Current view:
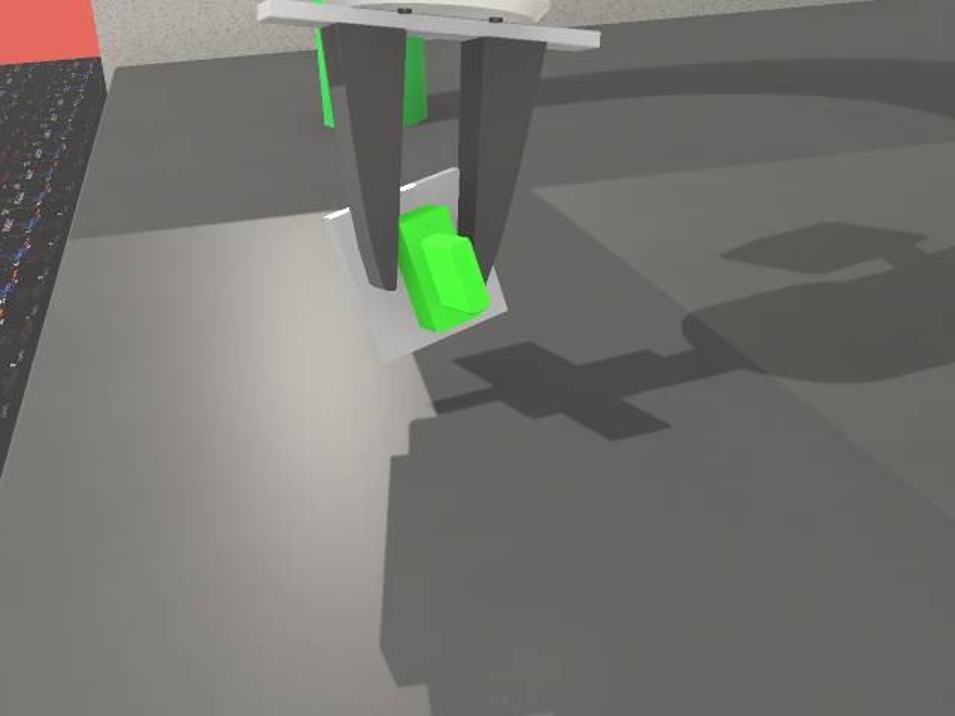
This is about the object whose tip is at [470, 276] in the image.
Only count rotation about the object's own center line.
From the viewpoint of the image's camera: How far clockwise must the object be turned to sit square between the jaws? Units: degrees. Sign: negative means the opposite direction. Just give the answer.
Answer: 22
